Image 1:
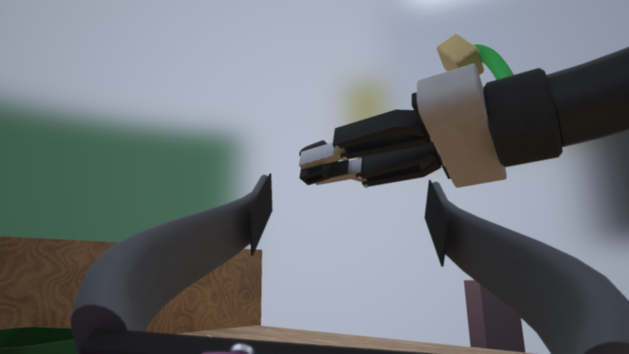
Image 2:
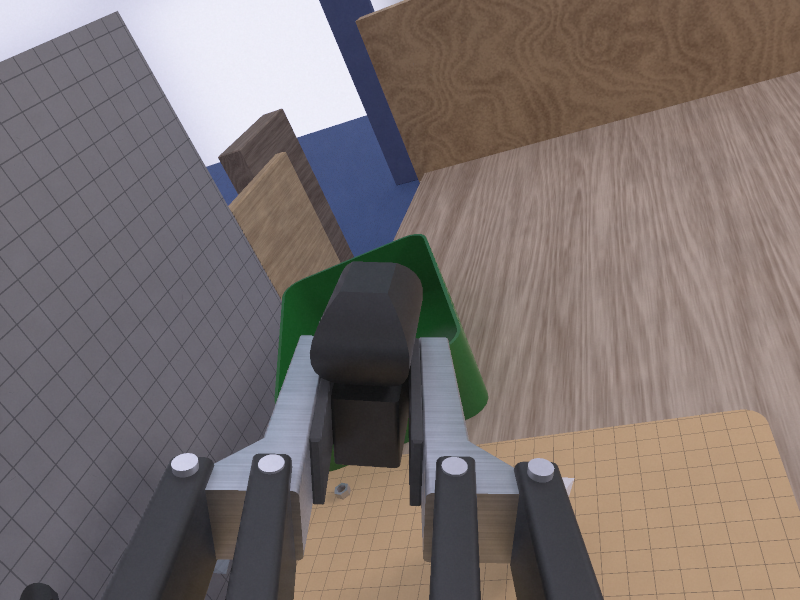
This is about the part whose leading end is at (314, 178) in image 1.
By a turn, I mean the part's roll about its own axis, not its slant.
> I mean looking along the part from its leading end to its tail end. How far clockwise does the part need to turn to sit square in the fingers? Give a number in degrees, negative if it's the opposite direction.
6
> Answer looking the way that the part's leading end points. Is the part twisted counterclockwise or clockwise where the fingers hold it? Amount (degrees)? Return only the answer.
clockwise, 6 degrees
